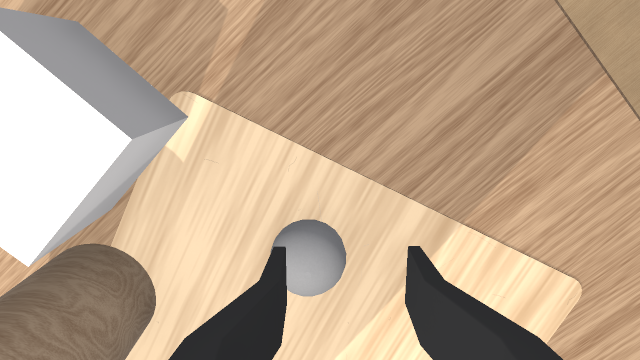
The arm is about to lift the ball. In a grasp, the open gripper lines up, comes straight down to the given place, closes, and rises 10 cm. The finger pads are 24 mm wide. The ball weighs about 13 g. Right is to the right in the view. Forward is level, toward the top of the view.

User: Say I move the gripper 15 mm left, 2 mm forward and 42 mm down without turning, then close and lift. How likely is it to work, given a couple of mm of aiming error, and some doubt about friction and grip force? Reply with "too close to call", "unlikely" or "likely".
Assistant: likely
